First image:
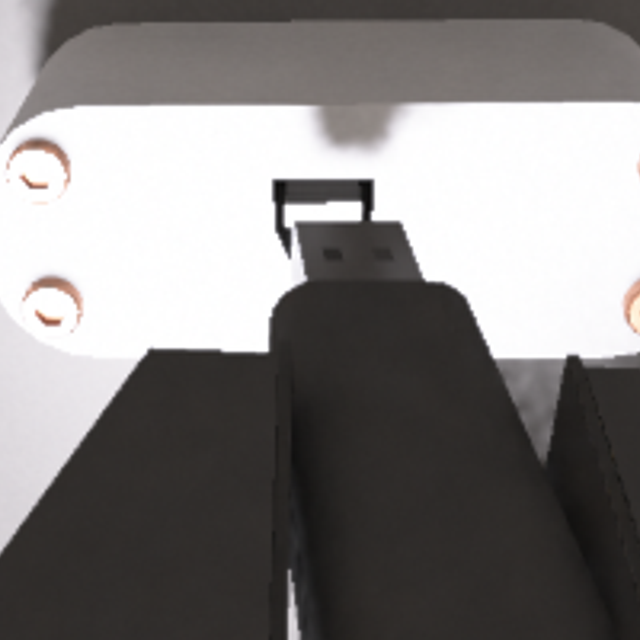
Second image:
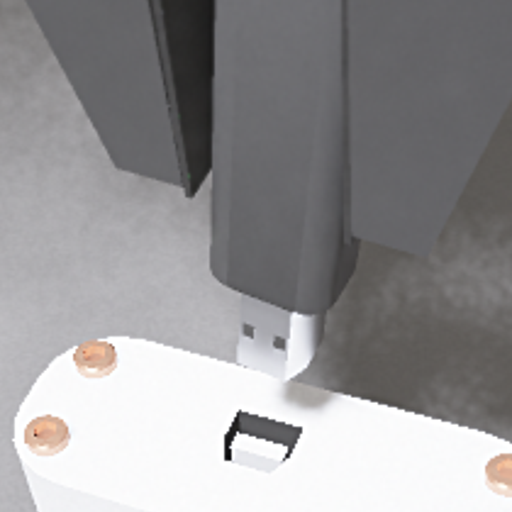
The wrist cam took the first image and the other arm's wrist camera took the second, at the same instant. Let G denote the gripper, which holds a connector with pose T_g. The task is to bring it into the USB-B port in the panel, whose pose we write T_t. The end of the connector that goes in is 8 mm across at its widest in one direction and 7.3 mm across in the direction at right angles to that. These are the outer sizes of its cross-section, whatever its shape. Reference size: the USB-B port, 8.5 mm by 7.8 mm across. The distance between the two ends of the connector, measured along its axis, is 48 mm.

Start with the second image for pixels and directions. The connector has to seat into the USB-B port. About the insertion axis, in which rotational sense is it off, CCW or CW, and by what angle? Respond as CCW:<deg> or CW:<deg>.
CW:3
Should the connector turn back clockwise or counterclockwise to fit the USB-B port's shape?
counterclockwise
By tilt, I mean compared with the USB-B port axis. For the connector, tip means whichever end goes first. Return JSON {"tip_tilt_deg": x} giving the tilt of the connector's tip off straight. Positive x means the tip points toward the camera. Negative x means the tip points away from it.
{"tip_tilt_deg": -2}
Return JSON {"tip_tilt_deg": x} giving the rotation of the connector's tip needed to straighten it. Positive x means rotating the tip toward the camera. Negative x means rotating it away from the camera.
{"tip_tilt_deg": 2}
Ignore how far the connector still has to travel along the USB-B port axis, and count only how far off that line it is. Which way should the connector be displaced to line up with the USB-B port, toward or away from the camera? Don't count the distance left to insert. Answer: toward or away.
toward
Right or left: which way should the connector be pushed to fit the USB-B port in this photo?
It should be pushed to the left.
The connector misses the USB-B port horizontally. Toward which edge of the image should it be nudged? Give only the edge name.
left
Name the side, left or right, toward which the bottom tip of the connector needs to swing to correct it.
right
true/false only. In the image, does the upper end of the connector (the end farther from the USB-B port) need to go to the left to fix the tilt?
true
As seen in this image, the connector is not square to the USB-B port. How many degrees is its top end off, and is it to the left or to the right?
5 degrees, to the right
